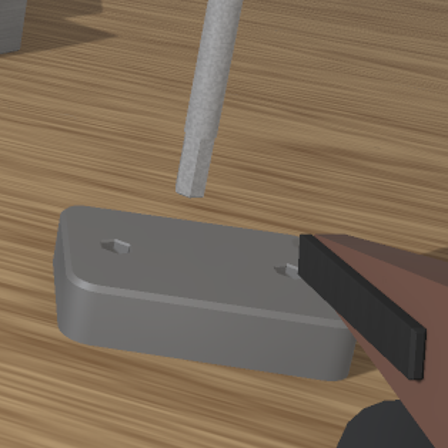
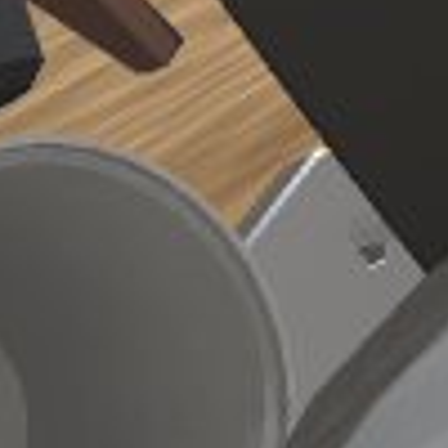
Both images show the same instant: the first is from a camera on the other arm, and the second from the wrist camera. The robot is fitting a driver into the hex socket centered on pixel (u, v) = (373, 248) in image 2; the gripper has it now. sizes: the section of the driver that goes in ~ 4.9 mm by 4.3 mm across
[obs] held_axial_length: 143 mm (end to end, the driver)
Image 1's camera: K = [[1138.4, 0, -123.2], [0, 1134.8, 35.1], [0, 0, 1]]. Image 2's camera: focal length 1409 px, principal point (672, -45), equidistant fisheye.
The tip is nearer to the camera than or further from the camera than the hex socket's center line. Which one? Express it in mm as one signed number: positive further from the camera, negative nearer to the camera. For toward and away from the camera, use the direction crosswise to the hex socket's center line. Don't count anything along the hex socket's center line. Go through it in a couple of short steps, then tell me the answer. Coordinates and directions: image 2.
Image 2: tip at (360, 232), hex socket at (373, 248)
Image 1: tip at (189, 193), hex socket at (116, 246)
Let g be the gap along the axis, d the offset away from image 2's camera, and s the offset downward in image 2
s ≈ -2.8 mm
In image 2 it looks -1.1 mm out along the axis: 0.58 g + 0.82 d + 0.01 s = -1.1
In image 1 it looks 10.4 mm out along the axis: 0.92 g + 0.15 d + 0.37 s = 10.4
Solving: g = 14.3 mm, d = -11.4 mm
Final answer: -11.4

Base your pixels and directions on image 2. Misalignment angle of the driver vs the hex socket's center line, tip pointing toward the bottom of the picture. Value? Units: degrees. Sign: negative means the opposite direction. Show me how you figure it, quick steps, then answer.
Tip at (360, 232)
10 mm back along its center line: (400, 218)
If it were straight, that would be at (400, 218)
The difference has a component of 0.0 px toward the bottom of the picture
At about 7.5 px/mm, that's 0.0 / 7.5 = 0.0 mm
Its back end leans asin(0.0 / 10) = 0° that way
Final answer: 0
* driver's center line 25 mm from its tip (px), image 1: (217, 40)
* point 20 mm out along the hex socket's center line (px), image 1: (135, 134)
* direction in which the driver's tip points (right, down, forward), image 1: [-0.10, 0.96, 0.26]
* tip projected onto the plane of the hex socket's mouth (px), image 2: (307, 249)
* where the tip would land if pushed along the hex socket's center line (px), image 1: (173, 275)

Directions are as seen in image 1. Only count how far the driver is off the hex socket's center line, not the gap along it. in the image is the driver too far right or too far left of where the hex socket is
too far right

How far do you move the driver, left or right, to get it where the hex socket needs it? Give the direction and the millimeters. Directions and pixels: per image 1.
9.7 mm left
